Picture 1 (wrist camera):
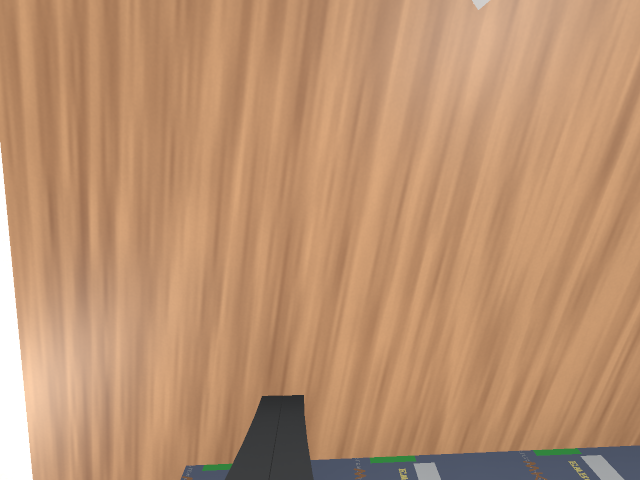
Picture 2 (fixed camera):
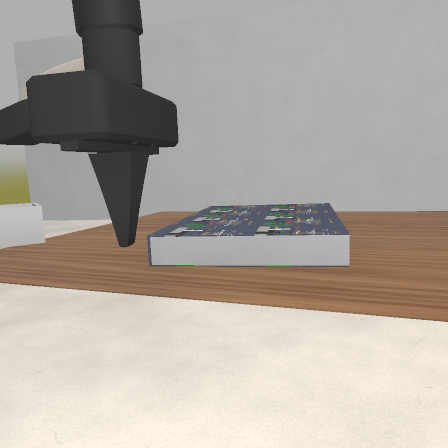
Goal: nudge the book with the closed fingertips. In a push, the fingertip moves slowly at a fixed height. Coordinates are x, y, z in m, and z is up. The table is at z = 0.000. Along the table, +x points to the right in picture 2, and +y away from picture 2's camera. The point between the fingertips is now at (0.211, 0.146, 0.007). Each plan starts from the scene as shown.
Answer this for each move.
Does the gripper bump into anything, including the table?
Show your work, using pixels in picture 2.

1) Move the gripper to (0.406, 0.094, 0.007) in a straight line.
Path of the gripper's tip: (127, 245) to (407, 247)
Height above the table: 0.007 m to 0.007 m
After 0.027 m, a finger hits the book at (168, 226).
Answer: Yes

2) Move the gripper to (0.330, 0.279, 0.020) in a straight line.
Path of the gripper's tip: (127, 245) to (262, 205)
Height above the table: 0.007 m to 0.020 m
After 0.052 m, a finger hits the book at (184, 218).
Answer: Yes

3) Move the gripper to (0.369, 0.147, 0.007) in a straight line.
Path of the gripper's tip: (127, 245) to (329, 236)
Height above the table: 0.007 m to 0.007 m
After 0.027 m, a finger hits the book at (170, 224).
Answer: Yes
